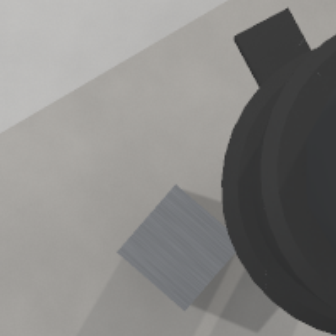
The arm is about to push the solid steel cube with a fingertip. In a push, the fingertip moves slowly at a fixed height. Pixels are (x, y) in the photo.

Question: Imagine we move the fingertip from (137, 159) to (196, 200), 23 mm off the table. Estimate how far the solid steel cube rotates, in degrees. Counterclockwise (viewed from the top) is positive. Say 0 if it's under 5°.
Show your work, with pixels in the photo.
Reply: In the photo, it goes mostly right.
The center of mass is at (182, 246).
The push's line passes above the center of mass.
Pushing right, above the center of mass, turns it clockwise.
Answer: -33
